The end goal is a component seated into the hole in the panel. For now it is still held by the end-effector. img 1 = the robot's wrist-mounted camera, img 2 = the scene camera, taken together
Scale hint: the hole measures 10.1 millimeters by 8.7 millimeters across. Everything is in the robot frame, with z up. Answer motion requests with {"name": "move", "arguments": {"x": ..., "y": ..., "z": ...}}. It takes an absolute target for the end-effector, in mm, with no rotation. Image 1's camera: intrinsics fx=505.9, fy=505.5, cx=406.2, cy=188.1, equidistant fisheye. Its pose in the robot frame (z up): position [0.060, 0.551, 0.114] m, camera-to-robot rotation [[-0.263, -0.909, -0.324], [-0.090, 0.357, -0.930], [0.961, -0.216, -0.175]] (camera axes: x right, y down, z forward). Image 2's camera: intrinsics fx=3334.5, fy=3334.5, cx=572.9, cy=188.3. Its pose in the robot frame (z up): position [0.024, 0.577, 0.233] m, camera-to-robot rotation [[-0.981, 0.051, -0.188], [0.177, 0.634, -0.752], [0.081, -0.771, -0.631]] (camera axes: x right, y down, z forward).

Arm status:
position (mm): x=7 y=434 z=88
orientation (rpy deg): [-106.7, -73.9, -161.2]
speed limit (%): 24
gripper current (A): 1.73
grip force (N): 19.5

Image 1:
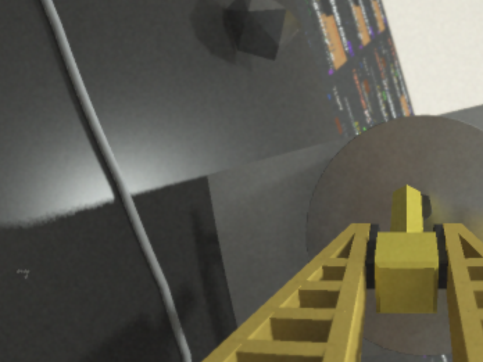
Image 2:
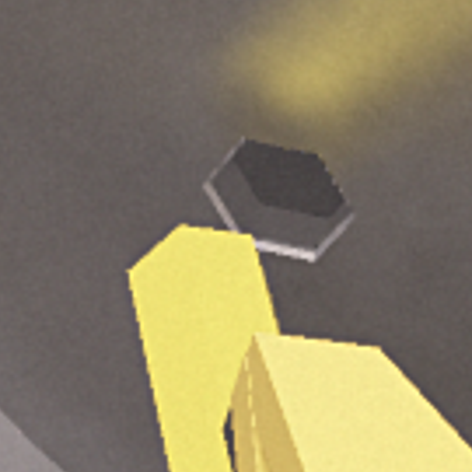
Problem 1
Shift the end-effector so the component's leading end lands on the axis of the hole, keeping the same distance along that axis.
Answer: {"name": "move", "arguments": {"x": 4, "y": 435, "z": 89}}
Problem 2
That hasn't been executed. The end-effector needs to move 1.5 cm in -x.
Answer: {"name": "move", "arguments": {"x": -8, "y": 434, "z": 88}}
